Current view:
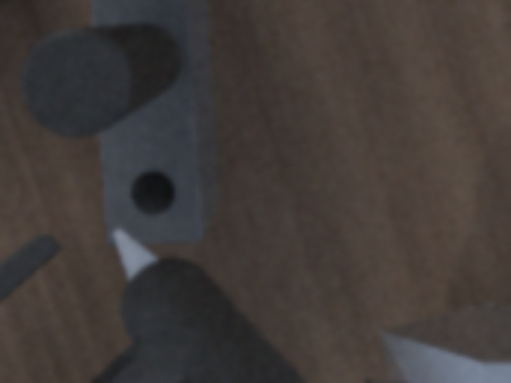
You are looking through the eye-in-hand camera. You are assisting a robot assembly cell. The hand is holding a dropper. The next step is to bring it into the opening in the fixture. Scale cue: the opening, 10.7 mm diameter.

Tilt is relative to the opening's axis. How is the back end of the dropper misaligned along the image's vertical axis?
Tilted down
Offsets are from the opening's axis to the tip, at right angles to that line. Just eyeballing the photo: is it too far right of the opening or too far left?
It's too far left.
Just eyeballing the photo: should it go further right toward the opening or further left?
It should go further right.
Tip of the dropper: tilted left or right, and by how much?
Left by 20°
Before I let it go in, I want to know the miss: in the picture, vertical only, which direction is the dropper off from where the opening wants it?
Down
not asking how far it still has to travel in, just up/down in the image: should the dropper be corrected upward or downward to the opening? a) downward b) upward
b
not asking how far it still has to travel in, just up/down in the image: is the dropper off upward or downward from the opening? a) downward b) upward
a
